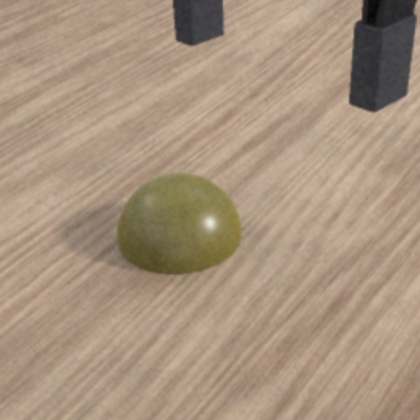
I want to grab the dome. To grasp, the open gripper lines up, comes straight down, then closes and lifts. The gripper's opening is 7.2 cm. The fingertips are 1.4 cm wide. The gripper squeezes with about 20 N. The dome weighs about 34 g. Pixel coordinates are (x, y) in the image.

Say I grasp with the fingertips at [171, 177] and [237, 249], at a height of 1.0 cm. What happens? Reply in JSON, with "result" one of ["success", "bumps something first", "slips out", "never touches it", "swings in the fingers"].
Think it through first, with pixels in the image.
Way in: clear.
The fingers overlap it by 2.0 cm from their tips.
Width at the pads: 5.4 cm
Once gripped, the pads press on it about 25° from head-on.
Weight: about 34 g
Center of mass: [177, 216], 1.3 cm horizontally from the middle of where it's gripped
The pads can hold that.
Answer: {"result": "success"}
